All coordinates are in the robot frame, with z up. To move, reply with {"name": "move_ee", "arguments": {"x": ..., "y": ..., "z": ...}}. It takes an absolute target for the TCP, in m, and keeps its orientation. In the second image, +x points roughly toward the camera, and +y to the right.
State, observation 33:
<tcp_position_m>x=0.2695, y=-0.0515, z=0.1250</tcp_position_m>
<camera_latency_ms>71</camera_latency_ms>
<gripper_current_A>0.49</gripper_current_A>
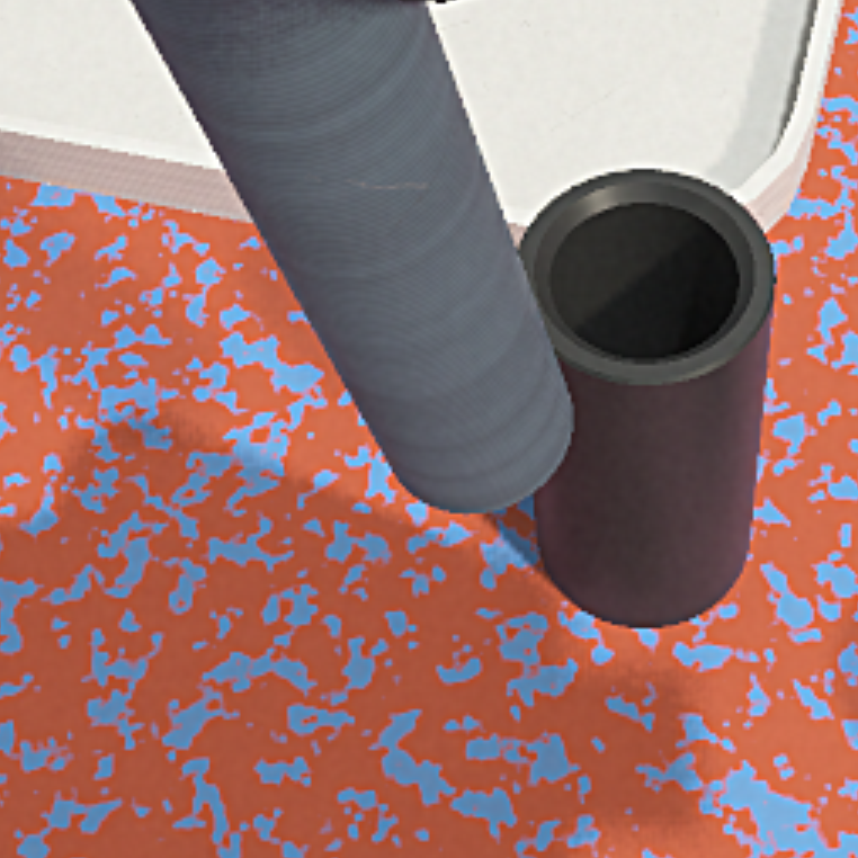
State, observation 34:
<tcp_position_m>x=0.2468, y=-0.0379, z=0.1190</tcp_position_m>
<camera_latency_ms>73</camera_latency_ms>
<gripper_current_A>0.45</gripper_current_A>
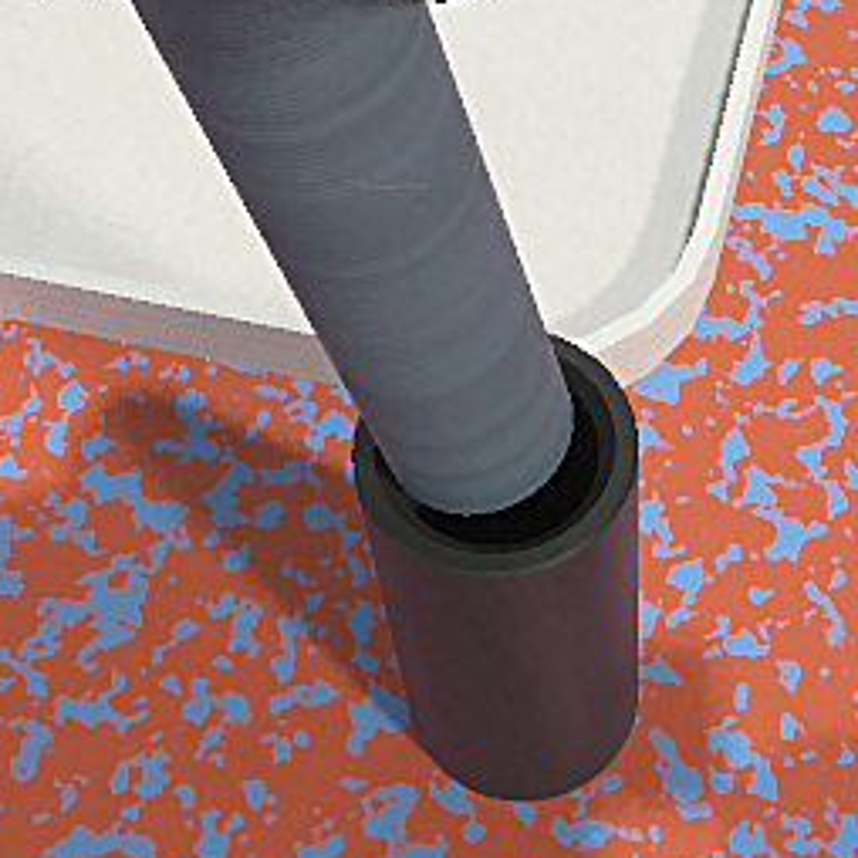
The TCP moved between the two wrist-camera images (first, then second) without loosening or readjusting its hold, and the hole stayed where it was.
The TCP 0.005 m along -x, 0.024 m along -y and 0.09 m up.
{"name": "move_ee", "arguments": {"x": 0.2418, "y": -0.0619, "z": 0.2090}}
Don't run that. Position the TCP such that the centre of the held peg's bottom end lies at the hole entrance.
{"name": "move_ee", "arguments": {"x": 0.2479, "y": -0.0364, "z": 0.1176}}
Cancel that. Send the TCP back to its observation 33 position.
{"name": "move_ee", "arguments": {"x": 0.2695, "y": -0.0515, "z": 0.1250}}
